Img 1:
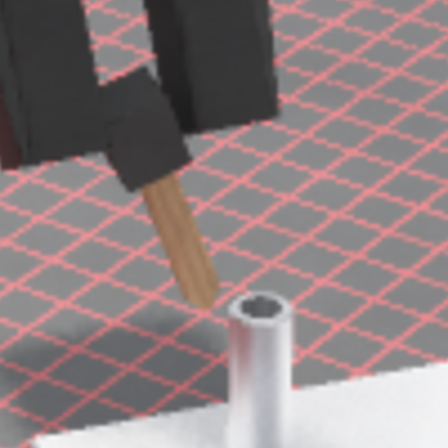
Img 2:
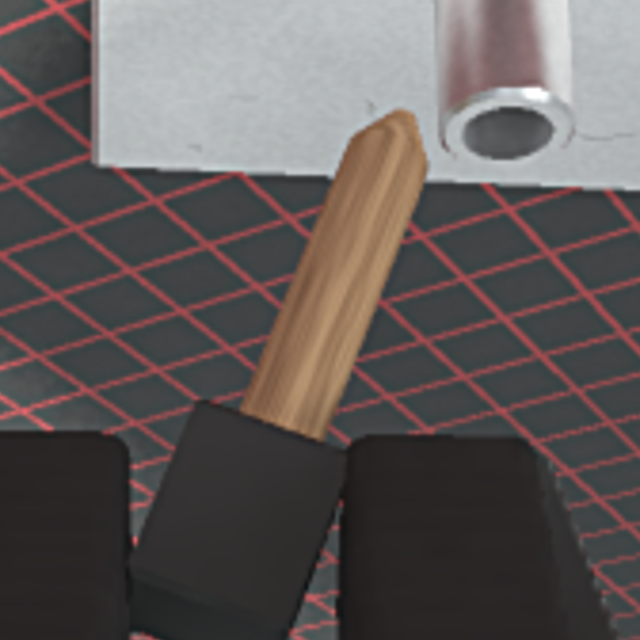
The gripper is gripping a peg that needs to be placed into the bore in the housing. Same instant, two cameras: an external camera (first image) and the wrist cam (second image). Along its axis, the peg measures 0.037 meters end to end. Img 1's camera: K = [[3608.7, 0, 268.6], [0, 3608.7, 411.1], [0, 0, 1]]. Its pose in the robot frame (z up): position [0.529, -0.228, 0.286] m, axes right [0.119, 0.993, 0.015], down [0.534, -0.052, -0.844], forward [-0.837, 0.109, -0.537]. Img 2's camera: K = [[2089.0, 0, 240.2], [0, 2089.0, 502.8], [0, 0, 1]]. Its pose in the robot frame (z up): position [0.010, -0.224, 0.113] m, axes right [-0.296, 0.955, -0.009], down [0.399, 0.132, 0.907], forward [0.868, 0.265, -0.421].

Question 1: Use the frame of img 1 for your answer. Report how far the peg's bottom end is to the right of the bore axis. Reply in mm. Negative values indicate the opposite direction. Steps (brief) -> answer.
Tip at (208, 306), bore at (261, 307)
Gap along the axis ≈ 0.4 mm
Pushed straight in, it lands at (208, 309)
Its miss has a component of 52.7 px left
Scale that way ≈ 7.38 px/mm
Offset = 52.7 / 7.38 = 7.1 mm
Final answer: -7.1
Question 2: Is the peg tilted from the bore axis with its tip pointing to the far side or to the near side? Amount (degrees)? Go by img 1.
8° to the far side
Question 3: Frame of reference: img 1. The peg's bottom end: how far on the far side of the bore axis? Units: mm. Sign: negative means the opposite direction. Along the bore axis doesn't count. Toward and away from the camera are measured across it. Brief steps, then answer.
Img 1: tip at (208, 306), bore at (261, 307)
Img 2: tip at (404, 116), bore at (507, 133)
Let g be the gap along the axis, d the offset away from img 1's camera, and s the offset to the right in img 1
s ≈ -7.1 mm
In img 1 it looks 0.0 mm out along the axis: 0.86 g + 0.51 d = 0.0
In img 2 it looks -1.5 mm out along the axis: 0.82 g - 0.48 d + 0.3 s = -1.5
Solving: g = 0.4 mm, d = -0.7 mm
Final answer: -0.7
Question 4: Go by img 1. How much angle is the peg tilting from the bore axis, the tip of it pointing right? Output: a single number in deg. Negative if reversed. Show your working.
Tip at (208, 306)
30 mm back along its center line: (139, 135)
If it were straight, that would be at (209, 109)
The difference has a component of 69.6 px left
At about 7.66 px/mm, that's 69.6 / 7.66 = 9.1 mm
Its tail end leans asin(9.1 / 30) = 18° that way, so its tip points right
Final answer: 18
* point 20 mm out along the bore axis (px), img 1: (263, 177)
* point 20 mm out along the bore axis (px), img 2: (522, 411)
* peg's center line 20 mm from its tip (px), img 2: (299, 381)
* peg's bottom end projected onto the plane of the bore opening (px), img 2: (404, 111)
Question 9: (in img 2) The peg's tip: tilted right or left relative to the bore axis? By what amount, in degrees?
19° right
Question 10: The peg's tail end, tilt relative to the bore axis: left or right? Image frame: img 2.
left
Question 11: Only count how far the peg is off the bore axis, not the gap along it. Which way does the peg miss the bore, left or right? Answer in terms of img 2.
left
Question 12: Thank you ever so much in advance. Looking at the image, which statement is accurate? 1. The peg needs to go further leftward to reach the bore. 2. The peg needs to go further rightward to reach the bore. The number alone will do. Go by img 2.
2
